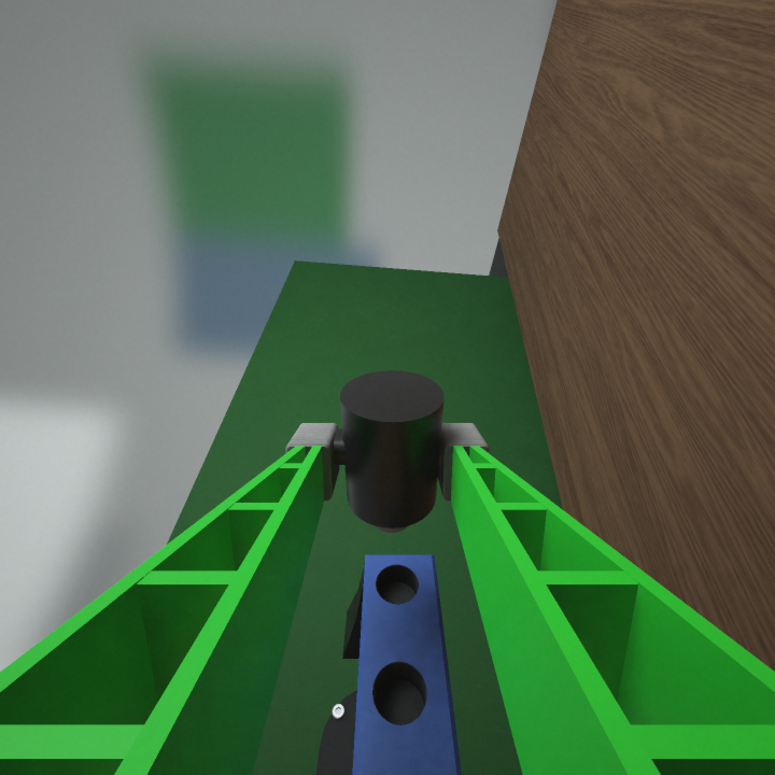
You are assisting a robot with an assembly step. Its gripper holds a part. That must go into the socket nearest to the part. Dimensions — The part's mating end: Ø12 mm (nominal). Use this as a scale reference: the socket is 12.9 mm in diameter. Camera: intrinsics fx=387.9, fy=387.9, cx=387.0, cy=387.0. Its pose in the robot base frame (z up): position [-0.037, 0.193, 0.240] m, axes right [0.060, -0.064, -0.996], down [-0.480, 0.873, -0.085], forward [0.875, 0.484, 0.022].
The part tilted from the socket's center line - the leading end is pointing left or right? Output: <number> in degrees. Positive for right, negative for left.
0
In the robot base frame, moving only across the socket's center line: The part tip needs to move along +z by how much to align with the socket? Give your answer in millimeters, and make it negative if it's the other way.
-2.0
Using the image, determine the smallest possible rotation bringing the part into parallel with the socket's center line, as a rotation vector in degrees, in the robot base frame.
[0, 0, 0]
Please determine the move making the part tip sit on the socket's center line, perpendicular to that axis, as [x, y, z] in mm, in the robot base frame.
[-0.1, -0.1, -2.0]
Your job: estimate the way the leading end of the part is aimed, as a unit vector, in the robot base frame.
[0.00, 1.00, -0.06]
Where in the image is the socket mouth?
(397, 583)
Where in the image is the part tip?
(391, 516)
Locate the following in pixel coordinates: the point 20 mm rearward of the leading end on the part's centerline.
(391, 458)
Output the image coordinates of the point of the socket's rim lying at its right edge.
(417, 583)
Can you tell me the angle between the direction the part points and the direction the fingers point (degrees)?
75
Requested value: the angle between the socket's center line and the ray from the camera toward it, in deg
34
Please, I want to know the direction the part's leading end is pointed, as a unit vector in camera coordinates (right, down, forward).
[0.00, 0.88, 0.48]
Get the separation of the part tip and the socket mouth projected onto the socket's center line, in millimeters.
28.9
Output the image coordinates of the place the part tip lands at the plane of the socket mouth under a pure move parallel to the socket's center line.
(390, 582)
